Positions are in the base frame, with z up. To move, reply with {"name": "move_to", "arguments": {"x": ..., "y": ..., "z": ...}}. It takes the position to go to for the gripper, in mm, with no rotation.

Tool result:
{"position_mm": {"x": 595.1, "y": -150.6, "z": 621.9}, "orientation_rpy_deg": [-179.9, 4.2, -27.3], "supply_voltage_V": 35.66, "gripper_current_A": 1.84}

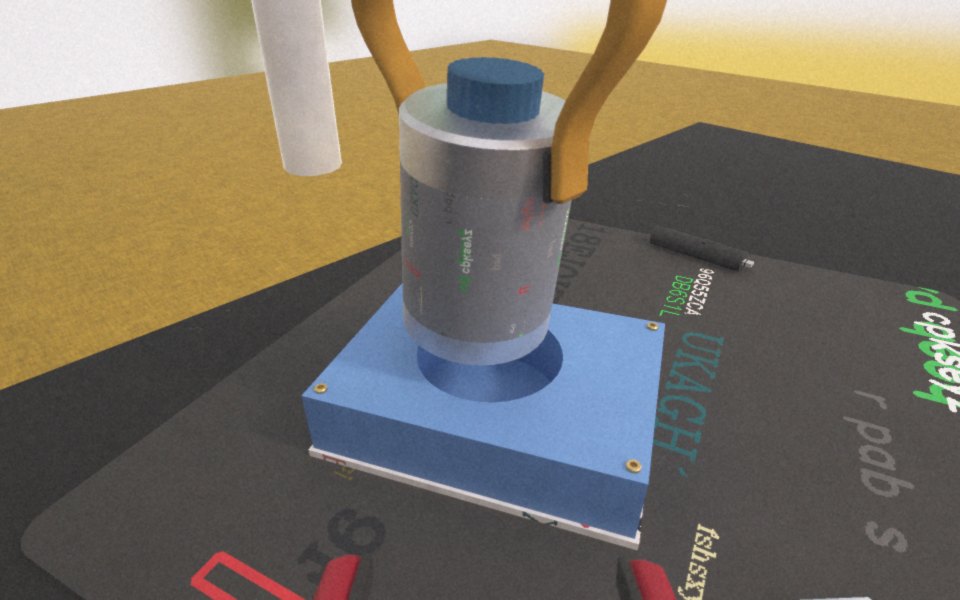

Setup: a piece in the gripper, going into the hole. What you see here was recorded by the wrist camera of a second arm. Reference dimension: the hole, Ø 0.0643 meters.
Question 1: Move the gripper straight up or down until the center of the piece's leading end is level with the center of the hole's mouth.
{"name": "move_to", "arguments": {"x": 595.1, "y": -150.6, "z": 606.4}}
